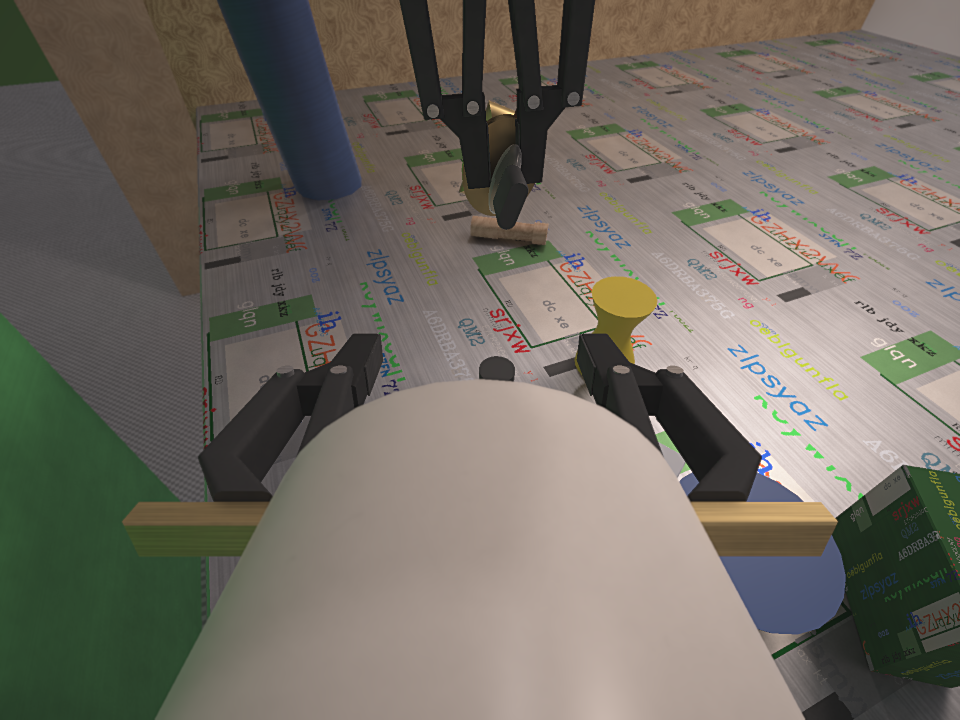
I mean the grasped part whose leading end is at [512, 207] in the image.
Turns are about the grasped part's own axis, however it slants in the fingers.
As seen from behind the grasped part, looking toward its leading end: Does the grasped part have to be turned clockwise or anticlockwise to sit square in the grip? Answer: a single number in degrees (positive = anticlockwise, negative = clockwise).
-24
